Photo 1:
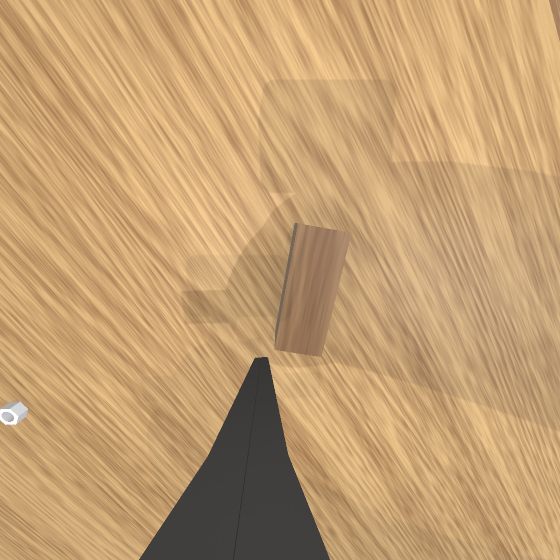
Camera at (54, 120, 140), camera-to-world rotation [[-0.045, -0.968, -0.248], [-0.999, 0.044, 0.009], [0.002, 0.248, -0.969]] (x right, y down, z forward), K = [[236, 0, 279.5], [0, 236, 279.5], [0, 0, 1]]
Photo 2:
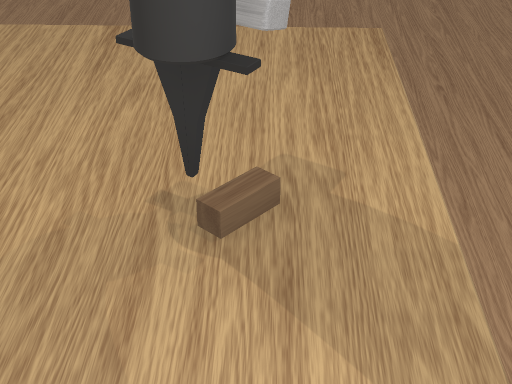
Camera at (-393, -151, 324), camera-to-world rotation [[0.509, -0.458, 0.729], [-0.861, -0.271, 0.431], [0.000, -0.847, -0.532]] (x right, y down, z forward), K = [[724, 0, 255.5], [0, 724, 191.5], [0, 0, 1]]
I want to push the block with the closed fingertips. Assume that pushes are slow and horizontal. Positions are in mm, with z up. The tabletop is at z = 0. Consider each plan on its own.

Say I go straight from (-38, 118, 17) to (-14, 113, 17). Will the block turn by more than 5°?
No.

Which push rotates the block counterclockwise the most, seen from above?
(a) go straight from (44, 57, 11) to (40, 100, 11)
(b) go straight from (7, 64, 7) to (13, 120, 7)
(a)

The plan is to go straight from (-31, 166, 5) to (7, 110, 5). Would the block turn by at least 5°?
Yes.

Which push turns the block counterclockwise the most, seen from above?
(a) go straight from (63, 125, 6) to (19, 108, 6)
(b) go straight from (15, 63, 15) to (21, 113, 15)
(b)

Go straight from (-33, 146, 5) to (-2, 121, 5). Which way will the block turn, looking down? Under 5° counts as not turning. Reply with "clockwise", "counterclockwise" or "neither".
counterclockwise

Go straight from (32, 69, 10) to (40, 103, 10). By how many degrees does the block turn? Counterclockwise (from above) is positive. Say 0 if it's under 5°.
27
